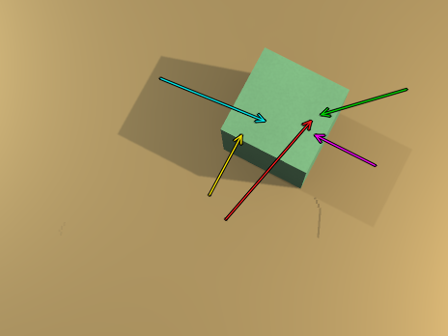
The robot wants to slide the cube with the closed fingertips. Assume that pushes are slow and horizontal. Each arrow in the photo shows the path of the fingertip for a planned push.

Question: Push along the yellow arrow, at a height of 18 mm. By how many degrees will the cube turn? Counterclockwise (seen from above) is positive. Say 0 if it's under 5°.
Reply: -17
